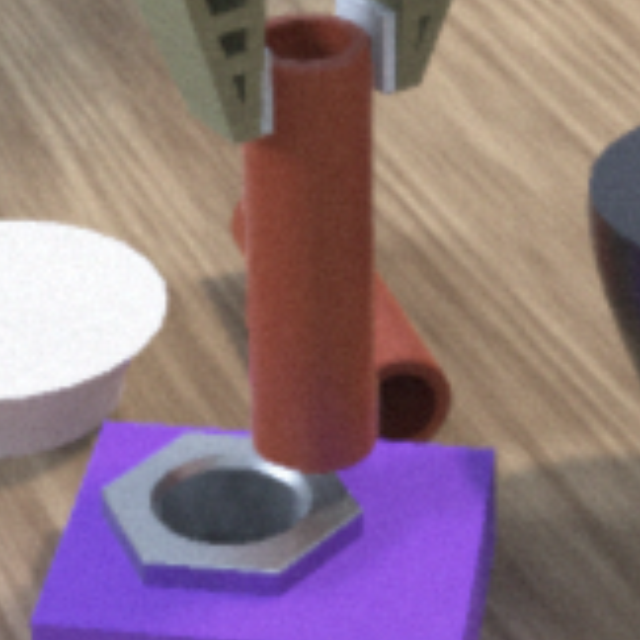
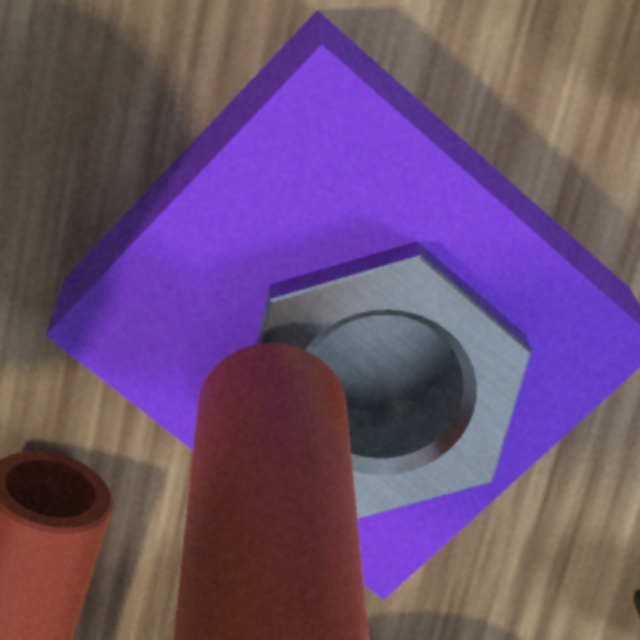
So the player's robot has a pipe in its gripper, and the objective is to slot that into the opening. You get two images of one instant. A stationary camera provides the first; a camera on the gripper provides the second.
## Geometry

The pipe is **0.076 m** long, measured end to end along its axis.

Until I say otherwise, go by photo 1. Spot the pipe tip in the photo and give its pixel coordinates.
(314, 438)
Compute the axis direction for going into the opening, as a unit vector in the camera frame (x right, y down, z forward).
[0.06, 0.89, 0.45]
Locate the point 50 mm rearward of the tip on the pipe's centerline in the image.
(308, 181)
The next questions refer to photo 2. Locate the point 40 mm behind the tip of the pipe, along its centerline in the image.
(271, 591)
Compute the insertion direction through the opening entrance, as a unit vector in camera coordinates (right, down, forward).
[0.00, -0.29, 0.96]
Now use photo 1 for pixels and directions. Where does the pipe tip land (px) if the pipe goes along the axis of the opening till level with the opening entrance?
(315, 470)
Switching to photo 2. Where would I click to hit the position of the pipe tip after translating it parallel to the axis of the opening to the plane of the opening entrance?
(271, 387)
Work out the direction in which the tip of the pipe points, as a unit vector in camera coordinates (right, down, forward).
[0.00, -0.29, 0.96]
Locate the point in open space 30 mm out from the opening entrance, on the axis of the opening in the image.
(402, 514)
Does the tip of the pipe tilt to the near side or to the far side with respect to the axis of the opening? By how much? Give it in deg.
0°
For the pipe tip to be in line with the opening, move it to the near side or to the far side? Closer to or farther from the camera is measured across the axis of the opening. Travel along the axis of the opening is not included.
far side
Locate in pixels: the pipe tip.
(271, 410)
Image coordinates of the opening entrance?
(383, 394)
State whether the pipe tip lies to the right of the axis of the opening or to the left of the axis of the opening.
left
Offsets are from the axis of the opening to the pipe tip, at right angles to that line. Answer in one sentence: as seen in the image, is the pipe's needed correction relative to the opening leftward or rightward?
Its needed correction is rightward.
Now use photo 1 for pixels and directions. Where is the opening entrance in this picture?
(230, 498)
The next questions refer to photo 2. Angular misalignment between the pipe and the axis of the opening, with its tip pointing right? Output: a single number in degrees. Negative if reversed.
0
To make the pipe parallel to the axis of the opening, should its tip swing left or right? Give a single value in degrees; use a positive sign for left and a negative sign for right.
0
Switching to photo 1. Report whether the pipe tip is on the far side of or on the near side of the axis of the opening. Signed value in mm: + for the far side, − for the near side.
+7.9
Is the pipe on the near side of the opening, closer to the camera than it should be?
No
